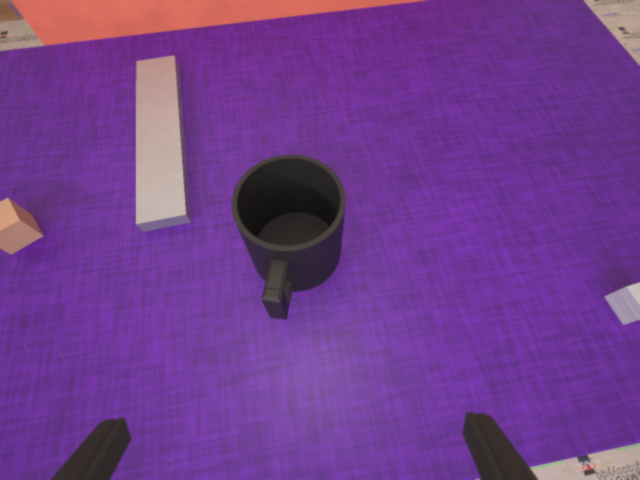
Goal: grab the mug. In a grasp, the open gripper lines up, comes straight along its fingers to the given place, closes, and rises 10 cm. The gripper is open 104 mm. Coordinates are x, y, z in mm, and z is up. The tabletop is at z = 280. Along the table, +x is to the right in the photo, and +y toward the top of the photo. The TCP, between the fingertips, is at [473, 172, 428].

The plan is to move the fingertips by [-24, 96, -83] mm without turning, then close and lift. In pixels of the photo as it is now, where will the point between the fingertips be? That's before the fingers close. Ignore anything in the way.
[272, 254]

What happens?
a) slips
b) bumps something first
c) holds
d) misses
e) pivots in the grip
c

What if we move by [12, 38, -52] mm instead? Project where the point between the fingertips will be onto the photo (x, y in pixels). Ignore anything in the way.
[329, 335]

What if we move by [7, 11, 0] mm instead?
[317, 386]
